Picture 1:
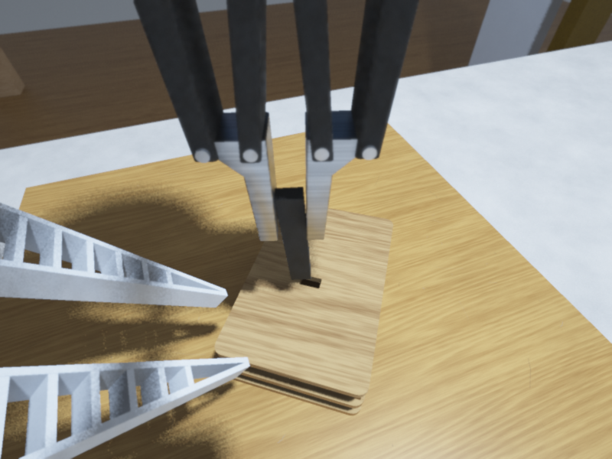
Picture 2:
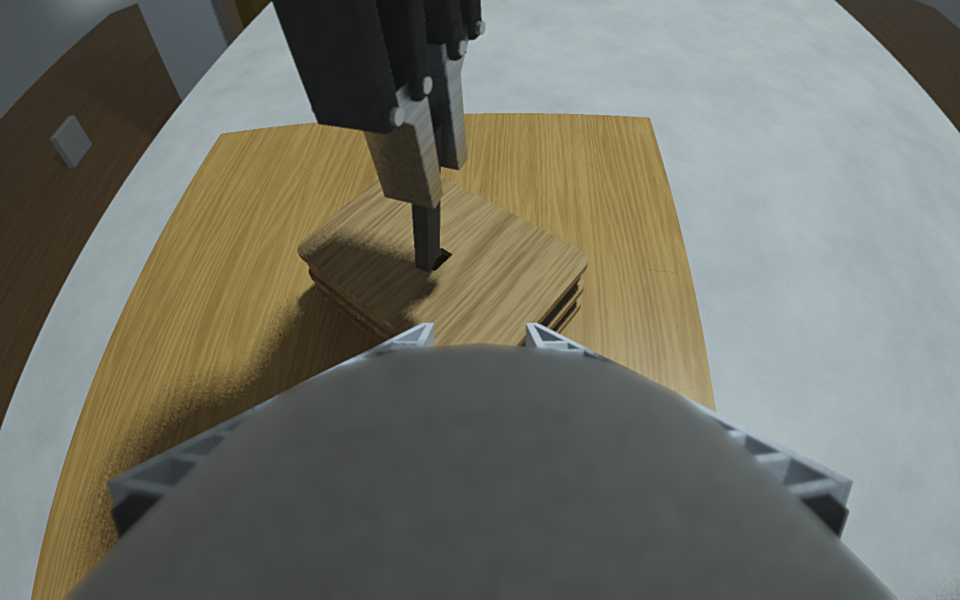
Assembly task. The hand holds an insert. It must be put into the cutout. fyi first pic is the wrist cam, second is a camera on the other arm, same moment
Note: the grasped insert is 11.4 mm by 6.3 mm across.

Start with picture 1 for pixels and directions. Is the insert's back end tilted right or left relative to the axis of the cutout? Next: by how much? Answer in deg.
left, 3°

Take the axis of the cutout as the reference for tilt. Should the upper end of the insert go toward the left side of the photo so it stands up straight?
No

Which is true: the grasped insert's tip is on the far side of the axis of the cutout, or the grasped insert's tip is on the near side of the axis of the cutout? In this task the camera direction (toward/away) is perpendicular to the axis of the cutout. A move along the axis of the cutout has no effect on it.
far side

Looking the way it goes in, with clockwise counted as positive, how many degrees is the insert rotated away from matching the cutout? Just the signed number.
-17

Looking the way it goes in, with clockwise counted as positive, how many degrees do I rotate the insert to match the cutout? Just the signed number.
+17

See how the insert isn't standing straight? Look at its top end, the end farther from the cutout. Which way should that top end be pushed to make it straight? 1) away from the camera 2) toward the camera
1

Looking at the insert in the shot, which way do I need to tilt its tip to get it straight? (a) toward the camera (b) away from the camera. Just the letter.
a

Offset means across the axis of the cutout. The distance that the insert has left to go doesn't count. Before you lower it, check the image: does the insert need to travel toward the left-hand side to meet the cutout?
No

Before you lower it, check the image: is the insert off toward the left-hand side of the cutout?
Yes

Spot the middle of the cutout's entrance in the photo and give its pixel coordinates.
[310, 281]

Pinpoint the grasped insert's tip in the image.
[301, 274]

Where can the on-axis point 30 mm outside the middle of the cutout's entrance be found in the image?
[310, 248]

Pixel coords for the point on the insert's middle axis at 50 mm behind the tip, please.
[293, 226]

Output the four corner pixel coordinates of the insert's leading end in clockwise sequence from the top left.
[291, 270], [310, 269], [311, 279], [291, 280]

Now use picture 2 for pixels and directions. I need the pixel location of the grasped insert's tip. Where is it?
[427, 260]

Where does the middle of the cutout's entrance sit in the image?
[438, 259]

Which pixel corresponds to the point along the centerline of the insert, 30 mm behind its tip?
[426, 216]

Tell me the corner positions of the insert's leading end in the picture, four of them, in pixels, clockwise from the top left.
[427, 247], [440, 252], [428, 273], [415, 267]

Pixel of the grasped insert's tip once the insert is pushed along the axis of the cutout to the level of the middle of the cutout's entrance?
[429, 267]

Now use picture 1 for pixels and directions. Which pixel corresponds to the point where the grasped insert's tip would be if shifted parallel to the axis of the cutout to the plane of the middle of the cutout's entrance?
[301, 279]

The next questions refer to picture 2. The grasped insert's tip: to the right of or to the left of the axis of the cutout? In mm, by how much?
left, 4.3 mm

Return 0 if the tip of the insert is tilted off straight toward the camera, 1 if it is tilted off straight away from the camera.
1

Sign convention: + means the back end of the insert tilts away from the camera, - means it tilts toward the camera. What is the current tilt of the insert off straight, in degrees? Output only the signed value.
-8
